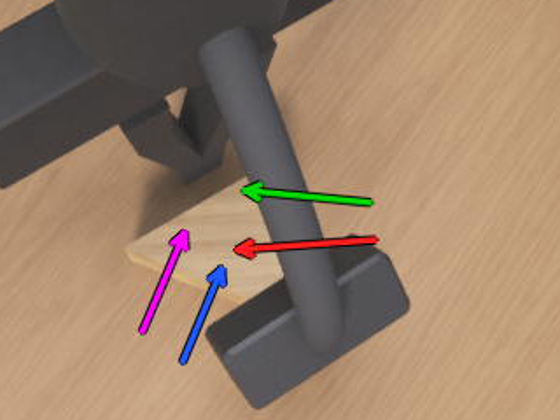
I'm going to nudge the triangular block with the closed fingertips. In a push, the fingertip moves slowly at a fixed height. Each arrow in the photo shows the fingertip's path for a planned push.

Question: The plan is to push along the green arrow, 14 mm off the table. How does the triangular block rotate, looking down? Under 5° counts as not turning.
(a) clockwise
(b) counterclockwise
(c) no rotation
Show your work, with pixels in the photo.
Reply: The push goes from [369, 202] to [245, 190].
In the photo, it goes mostly left.
The center of mass is at [229, 246].
The push's line passes above the center of mass.
Pushing left, above the center of mass, turns it counterclockwise.
Answer: b
